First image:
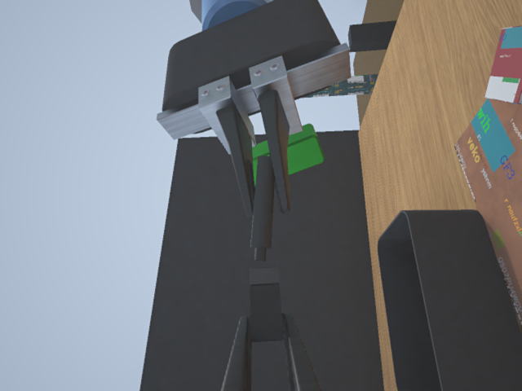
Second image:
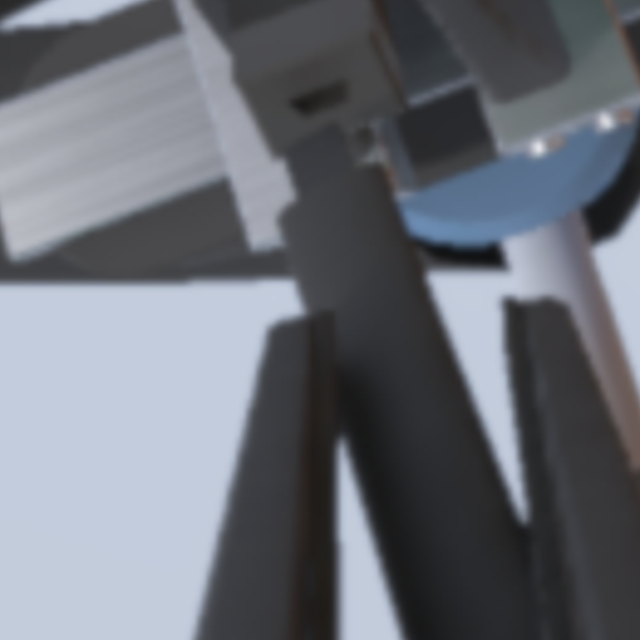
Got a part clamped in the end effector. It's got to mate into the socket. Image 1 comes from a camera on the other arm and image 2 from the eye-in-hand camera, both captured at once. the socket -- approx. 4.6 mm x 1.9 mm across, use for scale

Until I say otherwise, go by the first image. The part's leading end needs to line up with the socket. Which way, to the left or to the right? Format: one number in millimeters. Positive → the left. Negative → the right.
-1
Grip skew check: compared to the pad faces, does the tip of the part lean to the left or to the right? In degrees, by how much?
13 degrees left
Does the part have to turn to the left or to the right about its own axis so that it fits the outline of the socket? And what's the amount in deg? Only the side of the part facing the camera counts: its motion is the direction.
4 degrees left
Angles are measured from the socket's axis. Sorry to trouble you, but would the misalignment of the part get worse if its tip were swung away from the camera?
Yes
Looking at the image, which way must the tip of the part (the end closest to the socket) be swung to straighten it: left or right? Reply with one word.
right
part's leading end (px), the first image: (259, 260)
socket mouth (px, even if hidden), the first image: (263, 269)
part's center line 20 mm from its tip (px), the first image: (263, 210)
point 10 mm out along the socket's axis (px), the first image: (262, 244)
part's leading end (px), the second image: (312, 142)
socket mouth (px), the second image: (322, 99)
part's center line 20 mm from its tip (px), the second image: (393, 377)
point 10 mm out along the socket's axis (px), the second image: (337, 198)
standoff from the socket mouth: 3 mm
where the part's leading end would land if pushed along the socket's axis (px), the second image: (308, 110)
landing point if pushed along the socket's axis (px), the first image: (260, 269)
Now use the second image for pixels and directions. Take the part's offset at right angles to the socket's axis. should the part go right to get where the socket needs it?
yes
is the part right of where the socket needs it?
no
